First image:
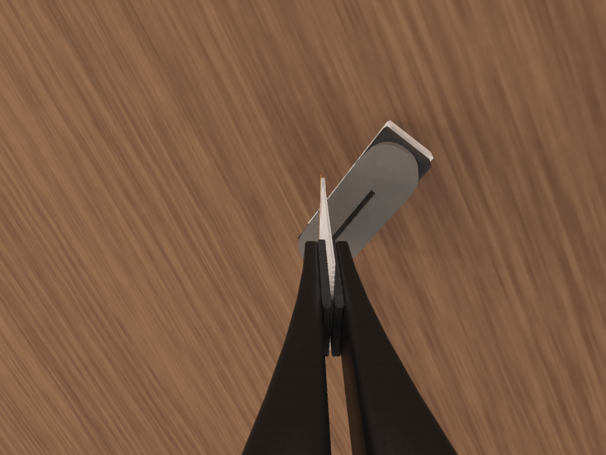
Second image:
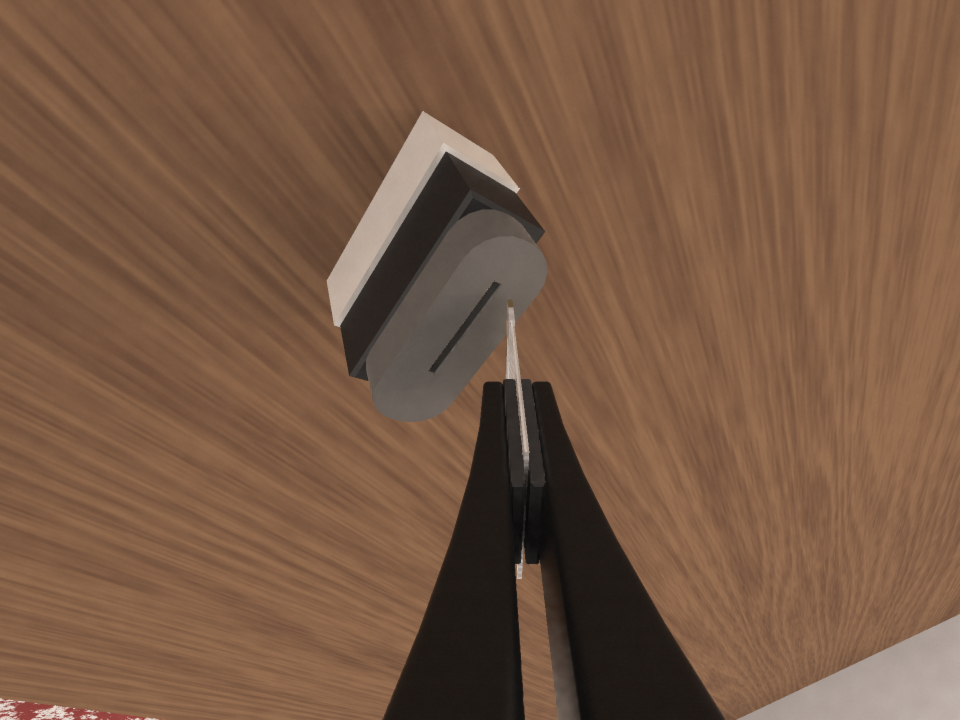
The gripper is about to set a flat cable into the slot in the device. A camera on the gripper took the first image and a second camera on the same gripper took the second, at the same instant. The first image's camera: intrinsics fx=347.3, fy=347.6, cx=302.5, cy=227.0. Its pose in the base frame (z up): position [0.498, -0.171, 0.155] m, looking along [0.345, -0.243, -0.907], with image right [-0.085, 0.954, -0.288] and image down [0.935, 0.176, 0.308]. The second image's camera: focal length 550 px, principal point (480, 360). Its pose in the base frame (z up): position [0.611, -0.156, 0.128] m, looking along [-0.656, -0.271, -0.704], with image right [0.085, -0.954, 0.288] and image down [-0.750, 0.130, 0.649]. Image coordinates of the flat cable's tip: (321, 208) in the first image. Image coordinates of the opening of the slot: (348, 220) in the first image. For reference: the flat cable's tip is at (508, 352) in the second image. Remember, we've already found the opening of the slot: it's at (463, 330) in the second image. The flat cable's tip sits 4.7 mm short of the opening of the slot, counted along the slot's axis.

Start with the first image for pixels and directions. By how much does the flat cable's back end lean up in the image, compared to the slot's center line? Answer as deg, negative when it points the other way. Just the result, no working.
-12
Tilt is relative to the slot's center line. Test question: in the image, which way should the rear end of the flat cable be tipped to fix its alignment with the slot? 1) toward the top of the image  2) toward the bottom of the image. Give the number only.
1
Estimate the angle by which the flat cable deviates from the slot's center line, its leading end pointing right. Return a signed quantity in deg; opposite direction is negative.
-16
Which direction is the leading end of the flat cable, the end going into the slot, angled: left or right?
left
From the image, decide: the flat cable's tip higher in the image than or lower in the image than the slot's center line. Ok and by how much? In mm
Higher, 4.9 mm
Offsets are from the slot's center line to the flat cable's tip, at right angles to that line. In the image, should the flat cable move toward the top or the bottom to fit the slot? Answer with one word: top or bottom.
bottom
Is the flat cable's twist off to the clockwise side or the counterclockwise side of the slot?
counterclockwise
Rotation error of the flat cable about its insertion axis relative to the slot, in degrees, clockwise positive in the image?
-34
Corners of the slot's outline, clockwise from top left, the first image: (371, 190), (375, 193), (328, 247), (325, 245)
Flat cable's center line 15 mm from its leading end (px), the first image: (323, 231)
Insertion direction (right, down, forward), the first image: [0.29, -0.31, 0.91]
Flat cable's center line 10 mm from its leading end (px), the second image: (510, 376)
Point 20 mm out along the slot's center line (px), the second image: (490, 393)
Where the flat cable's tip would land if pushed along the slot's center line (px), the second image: (501, 339)
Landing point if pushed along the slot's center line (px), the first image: (324, 205)
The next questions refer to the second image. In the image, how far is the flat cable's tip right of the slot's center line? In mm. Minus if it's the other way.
6.9
